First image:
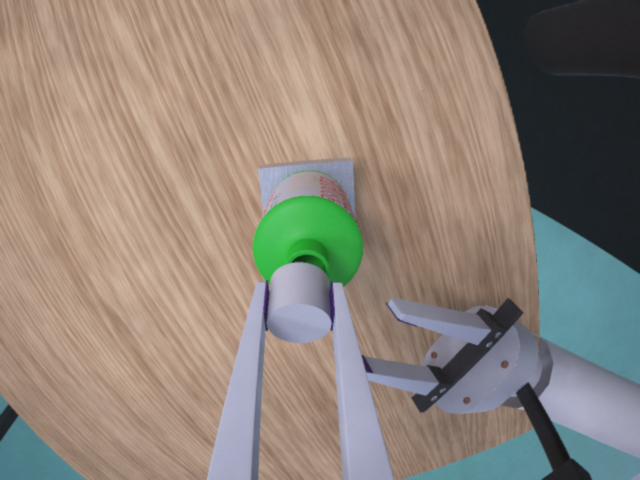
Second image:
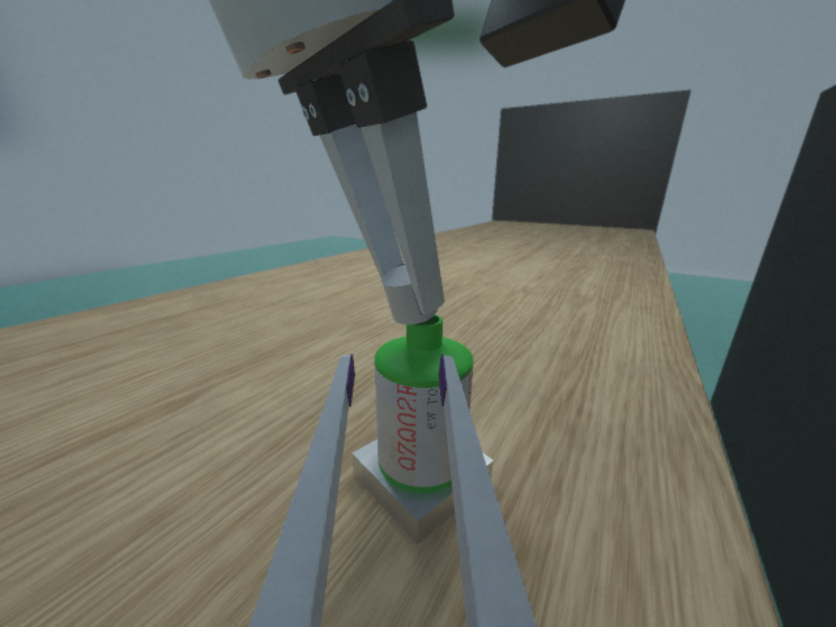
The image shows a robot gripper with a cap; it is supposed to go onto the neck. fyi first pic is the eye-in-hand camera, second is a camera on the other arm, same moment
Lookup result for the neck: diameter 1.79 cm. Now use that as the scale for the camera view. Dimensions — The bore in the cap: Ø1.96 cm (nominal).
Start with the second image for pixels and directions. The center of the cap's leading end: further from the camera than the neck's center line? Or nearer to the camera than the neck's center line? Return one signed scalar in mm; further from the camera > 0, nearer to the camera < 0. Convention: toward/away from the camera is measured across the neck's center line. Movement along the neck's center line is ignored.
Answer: 0.2
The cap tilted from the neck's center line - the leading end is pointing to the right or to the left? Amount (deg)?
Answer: Right, 13.0°
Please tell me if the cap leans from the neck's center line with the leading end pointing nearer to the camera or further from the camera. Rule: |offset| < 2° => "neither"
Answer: Further
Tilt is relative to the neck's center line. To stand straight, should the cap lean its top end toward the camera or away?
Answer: away
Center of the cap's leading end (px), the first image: [299, 283]
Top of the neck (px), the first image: [307, 271]
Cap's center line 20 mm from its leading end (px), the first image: [298, 324]
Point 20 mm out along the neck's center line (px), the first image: [306, 298]
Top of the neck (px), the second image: [424, 318]
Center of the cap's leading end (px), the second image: [415, 311]
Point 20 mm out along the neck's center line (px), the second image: [425, 278]
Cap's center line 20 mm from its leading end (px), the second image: [405, 274]
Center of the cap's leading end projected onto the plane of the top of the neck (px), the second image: [415, 318]
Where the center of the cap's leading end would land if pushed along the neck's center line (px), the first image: [299, 279]
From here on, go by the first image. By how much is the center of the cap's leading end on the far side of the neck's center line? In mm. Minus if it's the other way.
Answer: 3.5
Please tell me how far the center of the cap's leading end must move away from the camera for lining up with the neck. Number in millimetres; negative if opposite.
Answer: -3.5
